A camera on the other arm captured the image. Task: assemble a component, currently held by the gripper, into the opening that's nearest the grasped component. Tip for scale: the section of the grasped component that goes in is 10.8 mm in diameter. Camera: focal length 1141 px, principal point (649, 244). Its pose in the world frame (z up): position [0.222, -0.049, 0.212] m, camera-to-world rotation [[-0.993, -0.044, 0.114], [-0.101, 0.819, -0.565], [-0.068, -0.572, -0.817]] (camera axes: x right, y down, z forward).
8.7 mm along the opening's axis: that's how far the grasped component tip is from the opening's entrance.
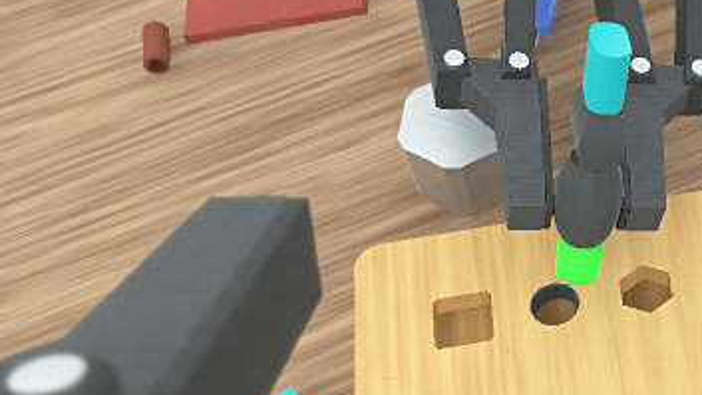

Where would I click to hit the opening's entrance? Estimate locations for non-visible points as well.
(554, 304)
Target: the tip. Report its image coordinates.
(577, 271)
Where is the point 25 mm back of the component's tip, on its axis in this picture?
(588, 191)
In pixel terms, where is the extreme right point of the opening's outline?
(577, 298)
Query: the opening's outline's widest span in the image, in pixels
46
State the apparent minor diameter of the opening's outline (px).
38
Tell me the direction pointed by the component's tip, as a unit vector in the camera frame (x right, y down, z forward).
[-0.15, 0.74, 0.66]
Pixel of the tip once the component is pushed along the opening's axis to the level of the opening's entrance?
(581, 291)
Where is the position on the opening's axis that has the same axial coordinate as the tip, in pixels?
(549, 284)
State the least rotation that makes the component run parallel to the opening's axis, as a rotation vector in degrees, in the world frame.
[-15, 11, 0]
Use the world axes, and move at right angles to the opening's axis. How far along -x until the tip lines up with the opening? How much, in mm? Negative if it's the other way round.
-6.1
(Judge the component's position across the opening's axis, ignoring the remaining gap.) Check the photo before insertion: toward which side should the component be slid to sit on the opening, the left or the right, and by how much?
The left, 7.1 mm
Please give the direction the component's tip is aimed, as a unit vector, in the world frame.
[0.19, 0.25, -0.95]
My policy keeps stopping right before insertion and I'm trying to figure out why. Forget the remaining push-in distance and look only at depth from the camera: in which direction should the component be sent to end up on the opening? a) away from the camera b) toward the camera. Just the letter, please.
b
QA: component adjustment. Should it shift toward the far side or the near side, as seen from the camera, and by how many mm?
Near side, 1.9 mm
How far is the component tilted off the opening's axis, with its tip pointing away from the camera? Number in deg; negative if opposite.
-10.4
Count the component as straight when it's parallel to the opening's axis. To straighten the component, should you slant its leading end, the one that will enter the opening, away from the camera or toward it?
away
